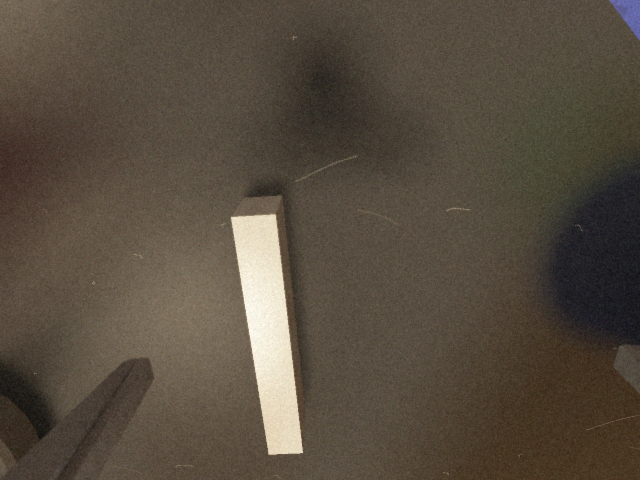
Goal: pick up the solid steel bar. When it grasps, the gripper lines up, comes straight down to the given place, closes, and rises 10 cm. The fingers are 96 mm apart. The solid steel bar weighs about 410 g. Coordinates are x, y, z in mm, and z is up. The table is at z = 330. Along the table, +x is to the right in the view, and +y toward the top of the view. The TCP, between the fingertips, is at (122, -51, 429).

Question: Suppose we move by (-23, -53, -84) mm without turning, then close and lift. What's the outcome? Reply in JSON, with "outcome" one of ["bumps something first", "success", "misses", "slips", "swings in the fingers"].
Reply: {"outcome": "success"}

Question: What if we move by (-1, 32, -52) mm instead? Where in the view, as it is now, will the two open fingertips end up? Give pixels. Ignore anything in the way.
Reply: (199, 164) and (522, 152)

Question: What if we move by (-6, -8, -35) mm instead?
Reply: (182, 309) and (505, 300)

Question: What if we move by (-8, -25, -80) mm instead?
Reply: (218, 286) and (448, 279)

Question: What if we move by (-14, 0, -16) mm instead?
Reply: (123, 322) and (512, 311)

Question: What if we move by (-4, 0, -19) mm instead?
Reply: (167, 317) and (549, 306)

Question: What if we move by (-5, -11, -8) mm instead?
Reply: (150, 382) and (555, 371)
